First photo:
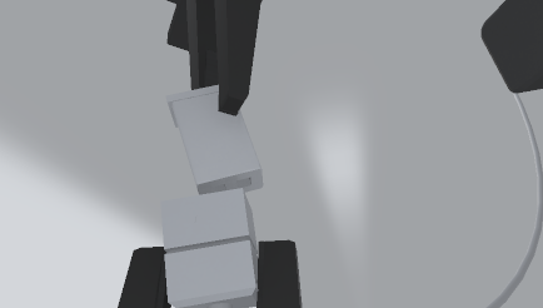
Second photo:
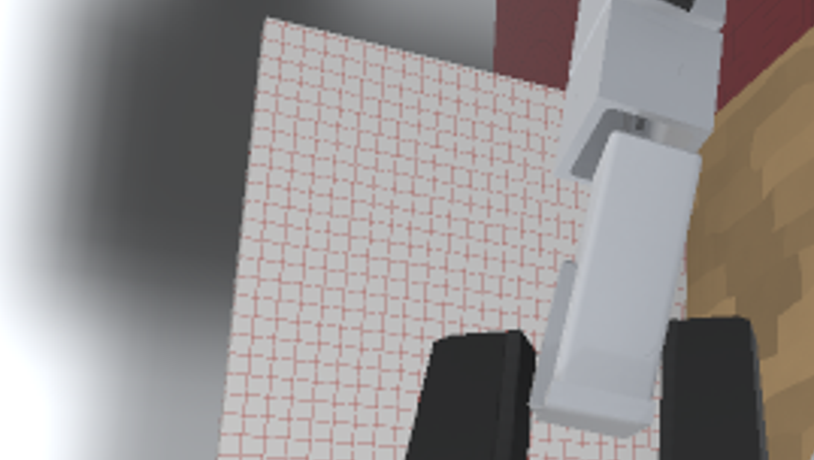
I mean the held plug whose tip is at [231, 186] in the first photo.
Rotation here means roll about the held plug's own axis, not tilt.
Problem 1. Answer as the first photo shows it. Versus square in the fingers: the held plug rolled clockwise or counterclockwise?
counterclockwise

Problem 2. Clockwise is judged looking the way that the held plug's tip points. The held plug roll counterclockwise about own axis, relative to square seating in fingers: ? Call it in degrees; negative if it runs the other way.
-22

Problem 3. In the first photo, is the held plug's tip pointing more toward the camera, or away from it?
toward

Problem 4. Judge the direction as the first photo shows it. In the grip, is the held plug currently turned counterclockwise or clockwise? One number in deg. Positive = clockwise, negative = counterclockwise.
-22
